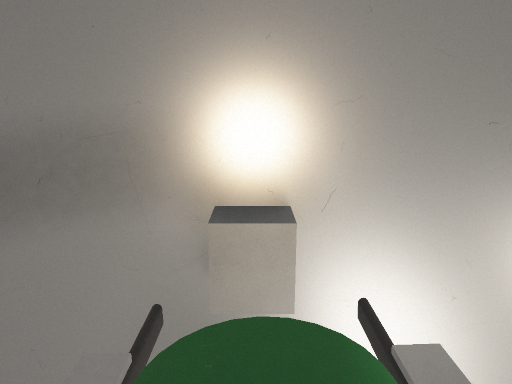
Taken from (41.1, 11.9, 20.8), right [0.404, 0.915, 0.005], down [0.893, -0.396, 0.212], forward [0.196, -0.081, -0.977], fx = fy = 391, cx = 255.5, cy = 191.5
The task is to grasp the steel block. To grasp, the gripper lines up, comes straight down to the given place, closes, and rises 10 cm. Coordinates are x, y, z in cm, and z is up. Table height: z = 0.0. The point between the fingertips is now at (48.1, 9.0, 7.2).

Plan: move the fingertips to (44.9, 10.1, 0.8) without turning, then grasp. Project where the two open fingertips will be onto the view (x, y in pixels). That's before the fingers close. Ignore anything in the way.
(181, 191) and (322, 187)

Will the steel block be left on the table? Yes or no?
Yes

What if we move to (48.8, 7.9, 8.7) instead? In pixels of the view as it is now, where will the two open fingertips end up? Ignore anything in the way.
(133, 364) and (345, 358)

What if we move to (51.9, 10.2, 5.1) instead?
(234, 350) and (399, 345)

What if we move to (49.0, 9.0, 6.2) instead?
(178, 320) and (358, 314)
